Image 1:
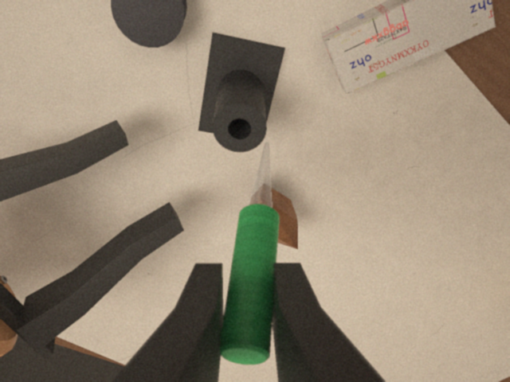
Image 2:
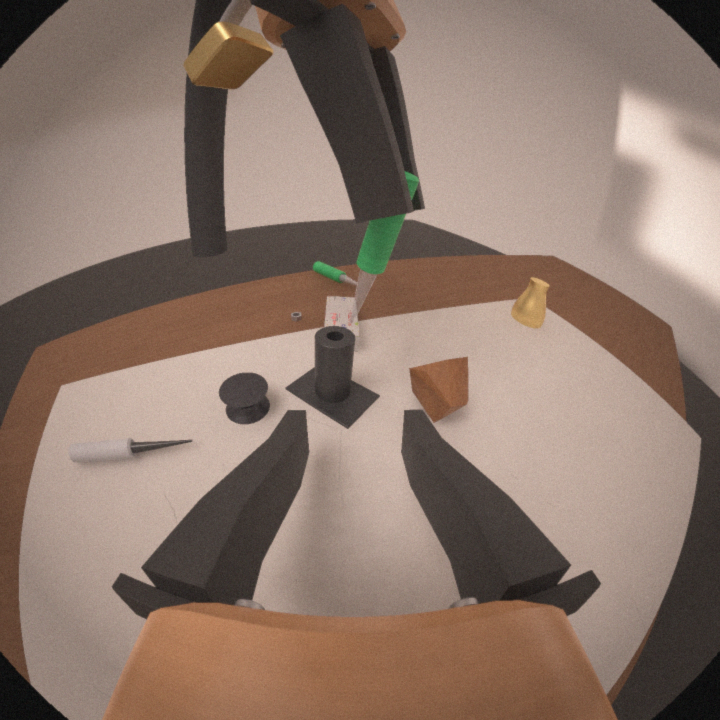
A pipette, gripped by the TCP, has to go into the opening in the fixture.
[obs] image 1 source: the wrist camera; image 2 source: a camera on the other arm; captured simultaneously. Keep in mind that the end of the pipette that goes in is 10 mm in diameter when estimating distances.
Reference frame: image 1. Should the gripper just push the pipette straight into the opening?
Not yet. Tilt the pipette's tail end 7° right and 14° towards the camera, pivoting on its tip. Shift the pipette 12 mm left and 5 mm towards the camera. Then guide it straight in.
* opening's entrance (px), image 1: [239, 129]
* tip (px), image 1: [267, 143]
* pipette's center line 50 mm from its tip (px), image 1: [256, 236]
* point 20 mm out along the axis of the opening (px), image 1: [238, 151]
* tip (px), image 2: [351, 322]
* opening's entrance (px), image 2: [335, 335]
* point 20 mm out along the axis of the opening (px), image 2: [336, 305]
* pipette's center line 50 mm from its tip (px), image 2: [375, 251]
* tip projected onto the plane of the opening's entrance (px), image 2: [350, 328]
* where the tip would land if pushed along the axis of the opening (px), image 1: [266, 138]

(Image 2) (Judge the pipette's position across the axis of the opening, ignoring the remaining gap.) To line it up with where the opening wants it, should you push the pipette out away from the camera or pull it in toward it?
Pull in

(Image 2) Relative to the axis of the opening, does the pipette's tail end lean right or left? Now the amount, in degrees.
right, 10°
